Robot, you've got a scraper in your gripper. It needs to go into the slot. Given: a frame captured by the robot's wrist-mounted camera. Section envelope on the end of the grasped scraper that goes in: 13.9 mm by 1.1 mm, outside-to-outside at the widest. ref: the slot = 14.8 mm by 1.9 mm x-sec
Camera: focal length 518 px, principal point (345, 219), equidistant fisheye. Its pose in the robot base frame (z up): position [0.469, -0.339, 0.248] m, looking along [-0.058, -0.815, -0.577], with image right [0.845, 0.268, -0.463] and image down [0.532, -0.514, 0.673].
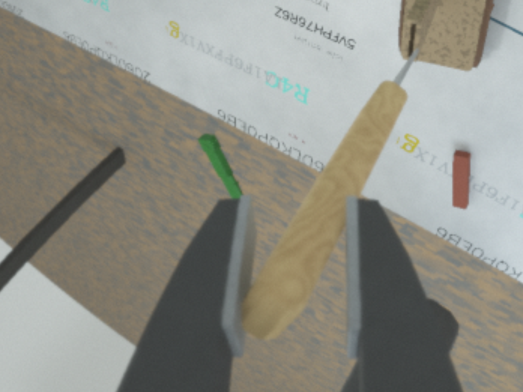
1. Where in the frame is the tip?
(411, 56)
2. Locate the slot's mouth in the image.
(411, 41)
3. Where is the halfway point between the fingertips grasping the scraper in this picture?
(299, 214)
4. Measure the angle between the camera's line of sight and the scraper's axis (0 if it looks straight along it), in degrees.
24
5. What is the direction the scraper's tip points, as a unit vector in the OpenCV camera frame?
[0.31, -0.61, 0.73]
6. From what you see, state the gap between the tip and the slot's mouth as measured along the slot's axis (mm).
11.2
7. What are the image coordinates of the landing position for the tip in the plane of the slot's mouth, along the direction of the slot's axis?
(417, 42)
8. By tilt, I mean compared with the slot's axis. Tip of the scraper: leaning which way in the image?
Right
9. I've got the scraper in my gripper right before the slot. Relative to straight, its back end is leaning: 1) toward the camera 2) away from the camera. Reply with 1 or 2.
1
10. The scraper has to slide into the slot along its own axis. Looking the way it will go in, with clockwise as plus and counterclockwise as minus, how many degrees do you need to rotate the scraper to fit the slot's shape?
-26°
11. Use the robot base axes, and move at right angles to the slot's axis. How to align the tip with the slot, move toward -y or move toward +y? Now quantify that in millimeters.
0.6 mm -y
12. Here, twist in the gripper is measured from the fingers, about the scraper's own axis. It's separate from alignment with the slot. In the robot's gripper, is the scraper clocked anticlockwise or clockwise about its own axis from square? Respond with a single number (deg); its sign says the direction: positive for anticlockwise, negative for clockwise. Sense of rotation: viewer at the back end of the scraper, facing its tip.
-29
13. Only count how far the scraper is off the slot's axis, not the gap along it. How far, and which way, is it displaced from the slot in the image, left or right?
2.2 mm right
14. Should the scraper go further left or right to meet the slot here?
left
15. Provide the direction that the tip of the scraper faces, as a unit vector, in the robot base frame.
[-0.11, -0.19, -0.97]
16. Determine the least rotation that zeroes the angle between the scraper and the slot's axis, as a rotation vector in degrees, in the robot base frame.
[8, 4, -2]
